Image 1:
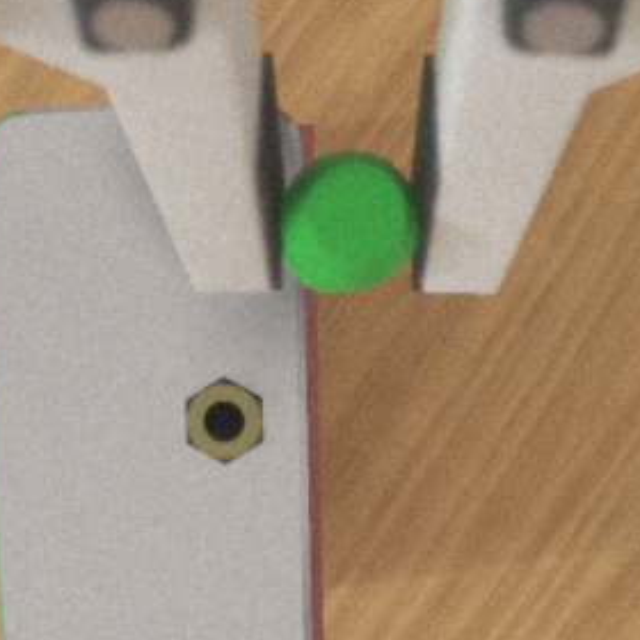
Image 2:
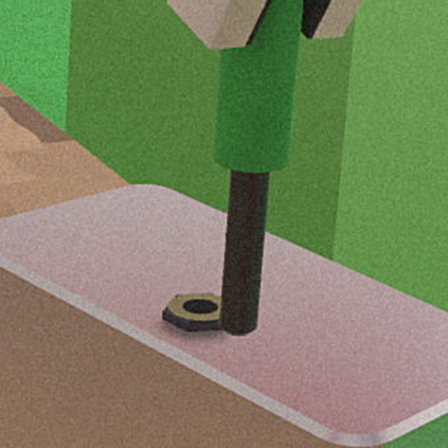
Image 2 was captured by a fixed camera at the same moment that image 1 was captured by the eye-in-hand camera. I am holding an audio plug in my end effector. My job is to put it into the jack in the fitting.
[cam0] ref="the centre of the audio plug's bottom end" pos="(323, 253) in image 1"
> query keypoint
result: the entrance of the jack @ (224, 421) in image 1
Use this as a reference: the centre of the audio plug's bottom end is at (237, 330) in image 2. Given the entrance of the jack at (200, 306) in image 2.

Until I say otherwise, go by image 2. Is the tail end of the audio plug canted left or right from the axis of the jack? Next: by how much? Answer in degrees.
0.0°

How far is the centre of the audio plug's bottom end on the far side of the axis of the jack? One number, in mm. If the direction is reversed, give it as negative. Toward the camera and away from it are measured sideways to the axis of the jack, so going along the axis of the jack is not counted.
-29

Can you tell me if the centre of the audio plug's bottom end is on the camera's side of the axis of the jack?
yes

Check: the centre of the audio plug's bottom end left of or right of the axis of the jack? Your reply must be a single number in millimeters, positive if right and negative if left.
7
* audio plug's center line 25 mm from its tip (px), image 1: (331, 244)
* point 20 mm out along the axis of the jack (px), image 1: (215, 438)
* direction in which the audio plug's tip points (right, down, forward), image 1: [-0.05, -0.11, 0.99]
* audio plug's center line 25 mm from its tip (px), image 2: (249, 188)
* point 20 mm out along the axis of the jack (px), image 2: (207, 205)
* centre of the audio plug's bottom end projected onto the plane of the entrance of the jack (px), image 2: (233, 383)
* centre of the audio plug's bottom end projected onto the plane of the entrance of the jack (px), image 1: (321, 256)
